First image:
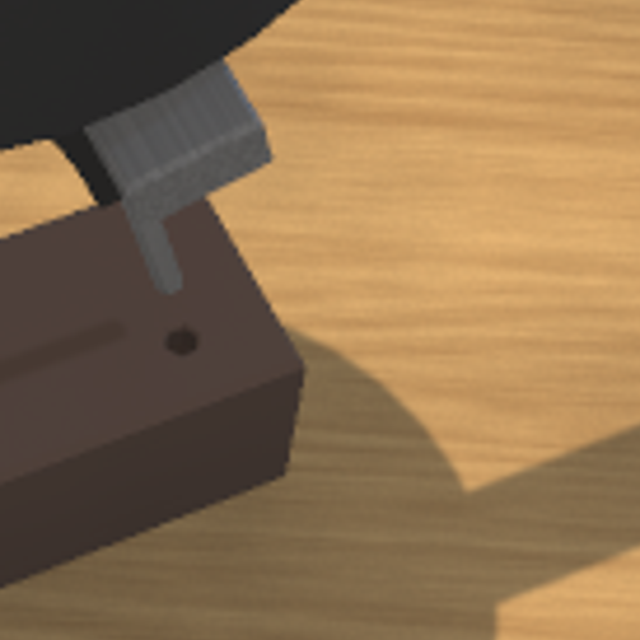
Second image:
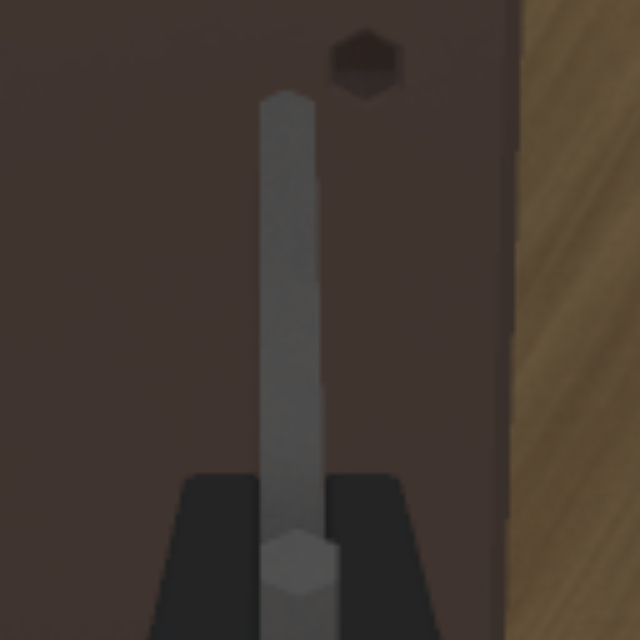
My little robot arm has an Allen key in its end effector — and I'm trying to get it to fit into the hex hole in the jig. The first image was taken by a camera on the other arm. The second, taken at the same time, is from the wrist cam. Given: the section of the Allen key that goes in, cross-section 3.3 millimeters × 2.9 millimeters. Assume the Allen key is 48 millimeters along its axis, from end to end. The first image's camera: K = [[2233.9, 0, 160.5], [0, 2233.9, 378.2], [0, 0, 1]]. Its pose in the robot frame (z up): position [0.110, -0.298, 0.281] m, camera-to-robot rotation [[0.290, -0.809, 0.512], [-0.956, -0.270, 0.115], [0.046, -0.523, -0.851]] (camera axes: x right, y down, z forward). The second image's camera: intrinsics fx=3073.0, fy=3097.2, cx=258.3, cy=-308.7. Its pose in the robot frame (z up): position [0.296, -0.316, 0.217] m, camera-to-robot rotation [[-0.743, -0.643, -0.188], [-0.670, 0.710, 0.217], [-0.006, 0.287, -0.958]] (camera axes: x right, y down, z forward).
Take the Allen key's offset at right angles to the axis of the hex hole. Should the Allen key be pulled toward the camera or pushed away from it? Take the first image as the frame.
pulled
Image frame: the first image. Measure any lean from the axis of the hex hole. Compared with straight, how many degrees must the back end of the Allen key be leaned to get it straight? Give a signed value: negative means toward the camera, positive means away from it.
+8°
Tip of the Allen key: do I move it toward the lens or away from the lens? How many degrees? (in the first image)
Toward the lens, 8°
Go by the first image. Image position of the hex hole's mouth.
[181, 340]
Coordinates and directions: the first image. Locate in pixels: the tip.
[169, 283]
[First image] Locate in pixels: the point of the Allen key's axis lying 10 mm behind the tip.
[153, 242]
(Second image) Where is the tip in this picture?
[286, 112]
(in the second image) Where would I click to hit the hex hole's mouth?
[365, 69]
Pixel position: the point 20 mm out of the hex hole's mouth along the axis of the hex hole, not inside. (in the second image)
[376, 238]
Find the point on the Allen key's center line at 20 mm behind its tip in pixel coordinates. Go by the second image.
[290, 384]
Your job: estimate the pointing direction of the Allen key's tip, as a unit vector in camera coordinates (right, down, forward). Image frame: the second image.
[0.00, -0.52, 0.86]
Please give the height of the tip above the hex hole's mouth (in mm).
5.8
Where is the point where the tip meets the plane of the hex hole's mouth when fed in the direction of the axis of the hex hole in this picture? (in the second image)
[286, 66]
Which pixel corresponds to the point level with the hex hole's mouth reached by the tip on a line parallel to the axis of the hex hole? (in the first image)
[167, 311]
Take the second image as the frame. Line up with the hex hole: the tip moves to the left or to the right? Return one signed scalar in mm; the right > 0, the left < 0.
4.3
